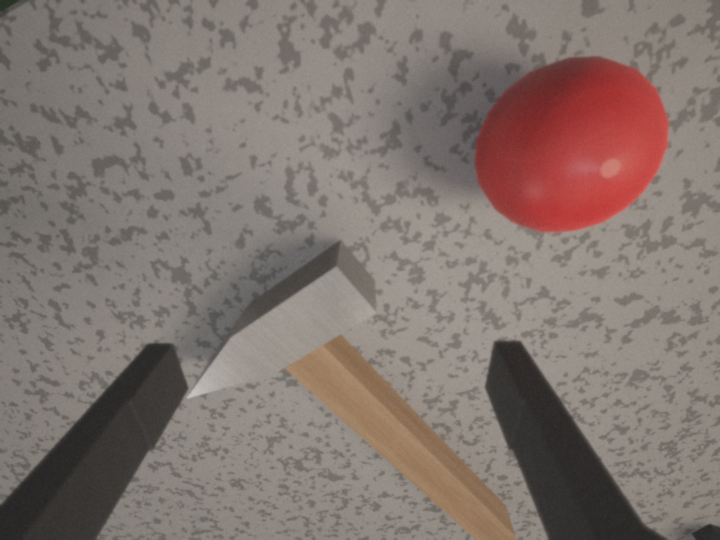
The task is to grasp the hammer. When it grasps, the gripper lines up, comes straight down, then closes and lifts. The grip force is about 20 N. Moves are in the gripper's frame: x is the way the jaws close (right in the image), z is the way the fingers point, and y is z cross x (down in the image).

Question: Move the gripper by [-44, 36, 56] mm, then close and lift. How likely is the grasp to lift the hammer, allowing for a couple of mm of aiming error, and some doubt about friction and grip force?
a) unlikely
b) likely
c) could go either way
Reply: c
